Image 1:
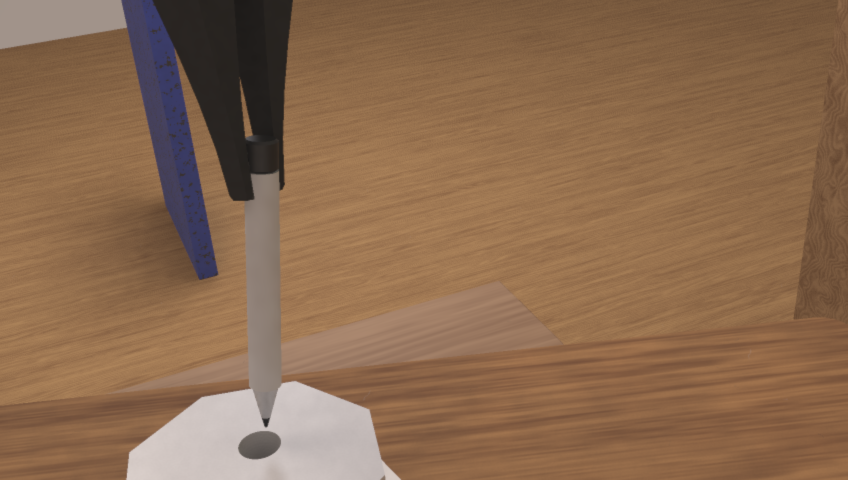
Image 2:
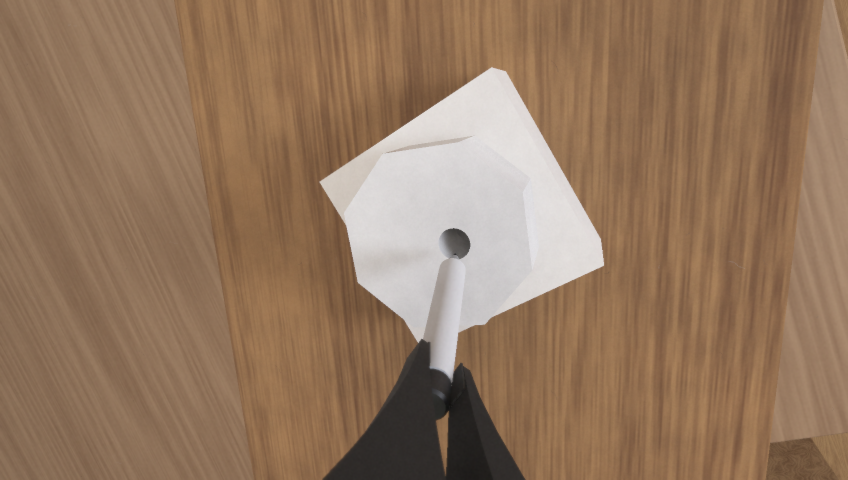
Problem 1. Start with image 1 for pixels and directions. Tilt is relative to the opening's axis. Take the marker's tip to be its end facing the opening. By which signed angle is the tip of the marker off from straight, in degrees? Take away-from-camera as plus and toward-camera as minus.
-7.2°

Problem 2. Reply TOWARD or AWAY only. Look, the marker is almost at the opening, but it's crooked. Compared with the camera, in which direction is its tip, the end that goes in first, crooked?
TOWARD

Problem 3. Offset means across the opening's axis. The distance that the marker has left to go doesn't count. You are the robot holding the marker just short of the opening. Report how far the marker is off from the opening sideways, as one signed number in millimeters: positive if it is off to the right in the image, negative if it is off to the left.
+3.8 mm

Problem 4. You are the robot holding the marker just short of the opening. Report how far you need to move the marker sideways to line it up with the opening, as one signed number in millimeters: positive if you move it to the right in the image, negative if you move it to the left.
-3.8 mm

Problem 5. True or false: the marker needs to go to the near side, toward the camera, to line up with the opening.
True

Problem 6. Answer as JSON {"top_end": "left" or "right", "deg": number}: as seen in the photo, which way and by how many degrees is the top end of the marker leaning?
{"top_end": "right", "deg": 8.1}

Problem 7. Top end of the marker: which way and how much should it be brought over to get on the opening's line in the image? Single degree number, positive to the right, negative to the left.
-8.1°

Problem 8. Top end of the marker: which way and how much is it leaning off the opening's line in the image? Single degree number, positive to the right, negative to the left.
8.1°
